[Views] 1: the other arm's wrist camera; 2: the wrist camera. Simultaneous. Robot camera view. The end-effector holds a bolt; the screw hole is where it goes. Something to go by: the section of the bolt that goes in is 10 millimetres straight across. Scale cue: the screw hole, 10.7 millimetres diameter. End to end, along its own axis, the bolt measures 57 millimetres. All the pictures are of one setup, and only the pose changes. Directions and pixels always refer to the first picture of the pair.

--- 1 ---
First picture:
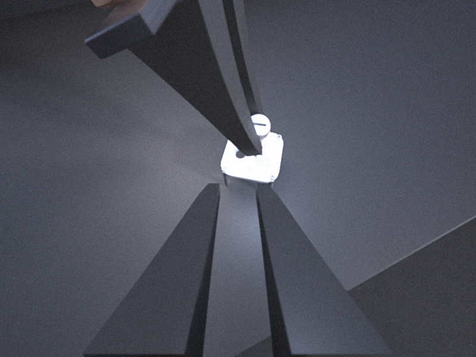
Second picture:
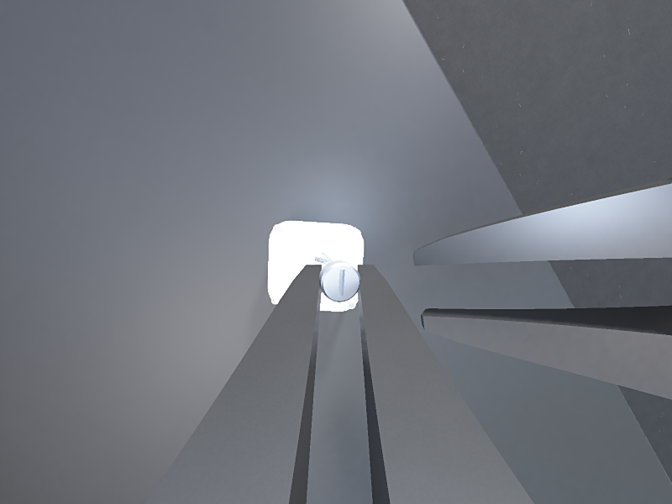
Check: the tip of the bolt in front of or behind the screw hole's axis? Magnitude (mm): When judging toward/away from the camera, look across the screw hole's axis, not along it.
In front, 4.1 mm

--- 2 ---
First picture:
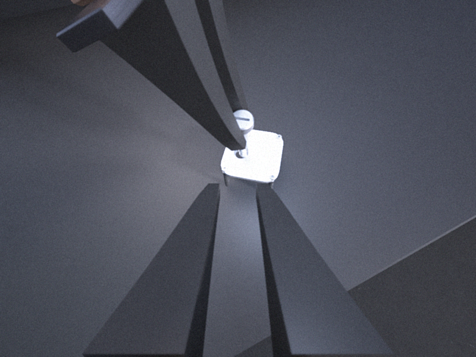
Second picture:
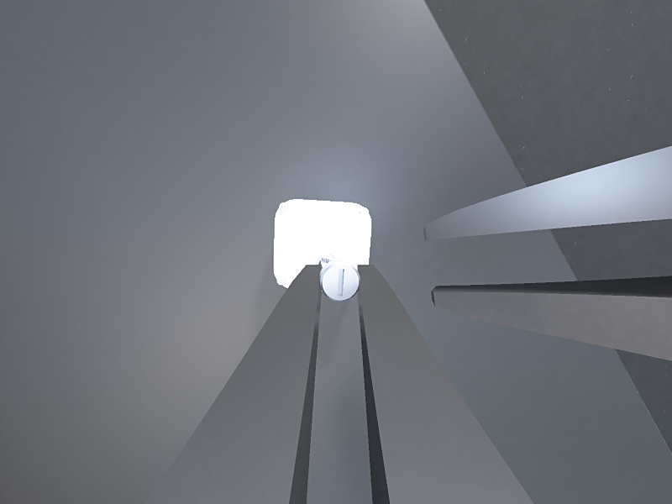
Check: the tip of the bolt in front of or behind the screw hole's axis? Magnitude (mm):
In front, 2.2 mm
